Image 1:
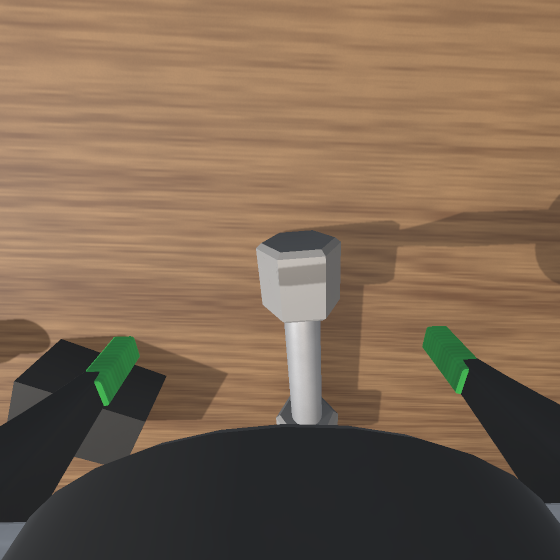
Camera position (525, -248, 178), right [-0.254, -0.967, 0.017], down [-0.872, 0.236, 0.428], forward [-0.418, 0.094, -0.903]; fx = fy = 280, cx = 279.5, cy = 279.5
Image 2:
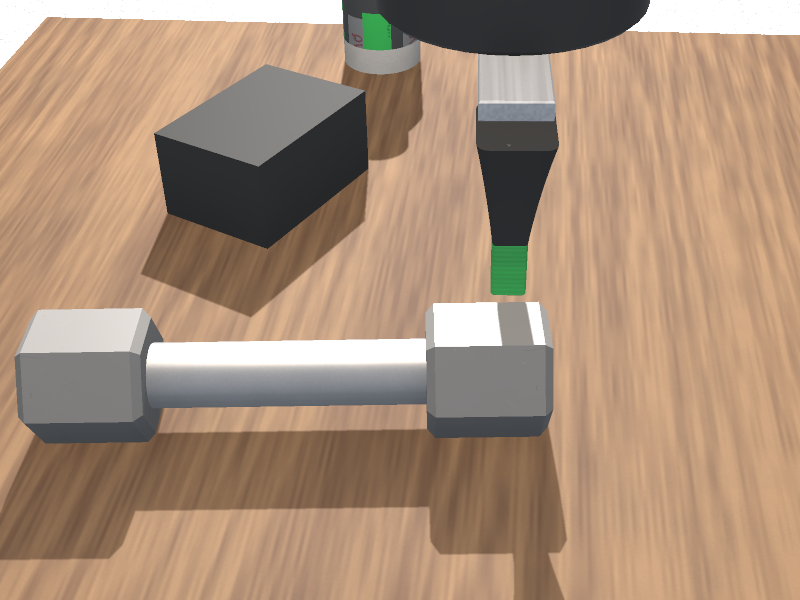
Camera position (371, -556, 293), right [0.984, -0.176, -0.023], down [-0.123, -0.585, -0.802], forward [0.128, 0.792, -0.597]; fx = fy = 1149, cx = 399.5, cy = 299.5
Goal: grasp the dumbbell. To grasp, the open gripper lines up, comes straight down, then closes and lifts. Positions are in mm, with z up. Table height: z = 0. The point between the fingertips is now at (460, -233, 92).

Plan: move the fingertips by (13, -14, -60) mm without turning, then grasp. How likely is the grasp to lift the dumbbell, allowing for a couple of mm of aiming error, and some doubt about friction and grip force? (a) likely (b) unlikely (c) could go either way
b

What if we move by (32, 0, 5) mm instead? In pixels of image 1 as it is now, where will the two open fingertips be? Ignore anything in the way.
(84, 279) and (427, 268)

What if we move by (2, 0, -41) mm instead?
(172, 292) and (384, 285)
